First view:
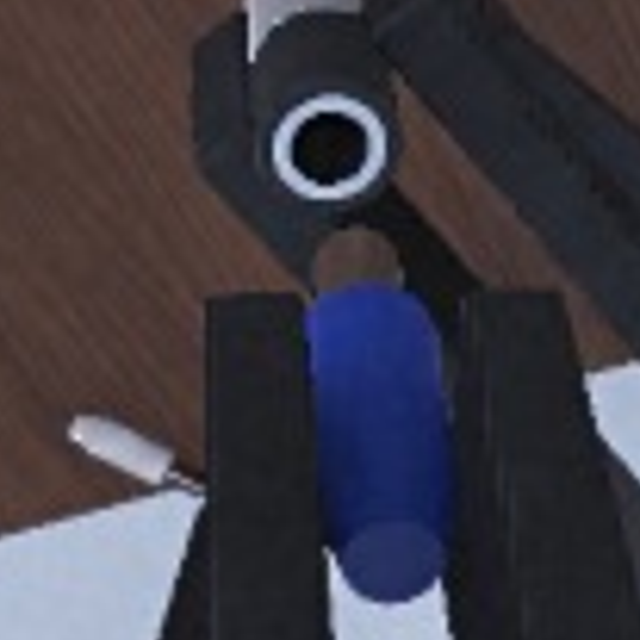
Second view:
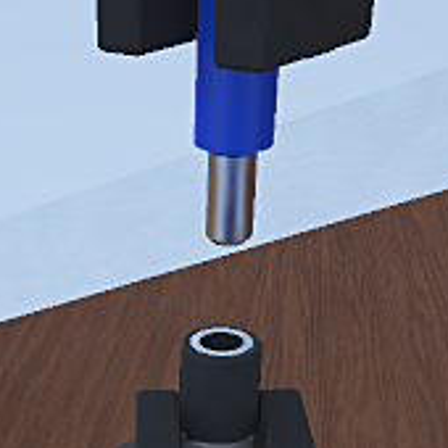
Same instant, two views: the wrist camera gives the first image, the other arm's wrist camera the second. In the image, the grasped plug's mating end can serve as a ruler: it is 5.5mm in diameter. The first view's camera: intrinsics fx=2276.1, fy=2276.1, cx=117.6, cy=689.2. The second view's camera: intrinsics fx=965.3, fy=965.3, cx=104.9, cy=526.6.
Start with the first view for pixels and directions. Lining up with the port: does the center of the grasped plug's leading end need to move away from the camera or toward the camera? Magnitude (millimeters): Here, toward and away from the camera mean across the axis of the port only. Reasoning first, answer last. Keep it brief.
The first view: tip at [354, 258], port at [329, 148]
The second view: tip at [228, 240], port at [221, 341]
Let g be the gap along the axis, d the offset away from the first view's camera, and s the offset to the right in the first view
s ≈ 0.8 mm
In the first view it looks 7.3 mm out along the axis: 0.45 g + 0.89 d - 0.01 s = 7.3
In the second view it looks 11.7 mm out along the axis: 0.9 g - 0.39 d - 0.19 s = 11.7
Solving: g = 13.7 mm, d = 1.3 mm
Final answer: Toward, 1.3 mm

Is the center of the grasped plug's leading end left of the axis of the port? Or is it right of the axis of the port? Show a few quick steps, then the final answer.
Tip at [354, 258], port at [329, 148]
Gap along the axis ≈ 13.7 mm
Pushed straight in, it lands at [343, 163]
Its miss has a component of 11.9 px right
Scale that way ≈ 14.3 px/mm
Offset = 11.9 / 14.3 = 0.8 mm
Final answer: Right

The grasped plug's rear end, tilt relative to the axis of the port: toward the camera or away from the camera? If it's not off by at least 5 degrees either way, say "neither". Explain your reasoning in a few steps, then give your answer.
Tip at [354, 258]
30 mm back along its center line: [387, 523]
If it were straight, that would be at [387, 523]
The difference has a component of 0.1 px away from the camera
At about 14.53 px/mm, that's 0.1 / 14.53 = 0.0 mm
Its rear end leans asin(0.0 / 30) = 0° that way
Final answer: neither

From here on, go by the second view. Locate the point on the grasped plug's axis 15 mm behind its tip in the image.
[235, 104]

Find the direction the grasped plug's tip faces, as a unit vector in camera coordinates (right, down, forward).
[0.02, 0.80, 0.59]

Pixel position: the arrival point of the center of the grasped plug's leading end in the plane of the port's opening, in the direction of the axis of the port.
[222, 347]
